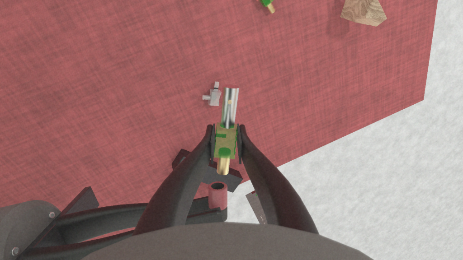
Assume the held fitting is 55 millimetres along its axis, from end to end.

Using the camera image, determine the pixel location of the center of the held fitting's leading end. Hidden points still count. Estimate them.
[222, 172]
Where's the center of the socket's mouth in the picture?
[217, 185]
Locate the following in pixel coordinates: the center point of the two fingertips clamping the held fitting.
[226, 132]
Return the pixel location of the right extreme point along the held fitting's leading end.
[228, 172]
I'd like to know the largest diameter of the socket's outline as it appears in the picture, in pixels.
13
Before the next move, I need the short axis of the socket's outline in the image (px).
7
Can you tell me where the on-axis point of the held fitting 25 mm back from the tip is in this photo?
[226, 136]
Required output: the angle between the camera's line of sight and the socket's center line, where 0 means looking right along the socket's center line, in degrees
60
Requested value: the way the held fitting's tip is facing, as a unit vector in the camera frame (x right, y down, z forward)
[-0.10, 0.92, 0.37]
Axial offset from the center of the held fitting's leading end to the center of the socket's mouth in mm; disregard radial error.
5.6 mm
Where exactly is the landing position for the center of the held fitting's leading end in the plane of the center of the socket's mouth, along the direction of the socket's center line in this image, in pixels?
[222, 179]
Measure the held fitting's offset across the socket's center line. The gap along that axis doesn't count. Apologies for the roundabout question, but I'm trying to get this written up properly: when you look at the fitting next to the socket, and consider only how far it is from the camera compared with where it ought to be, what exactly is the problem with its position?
It's too far from the camera
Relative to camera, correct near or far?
Near
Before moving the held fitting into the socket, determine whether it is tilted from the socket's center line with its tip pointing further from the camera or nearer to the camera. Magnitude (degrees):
4° further
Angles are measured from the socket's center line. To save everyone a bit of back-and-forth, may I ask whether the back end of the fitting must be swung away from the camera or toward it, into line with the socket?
Away
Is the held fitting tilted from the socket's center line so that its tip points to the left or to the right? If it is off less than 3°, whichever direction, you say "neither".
Left
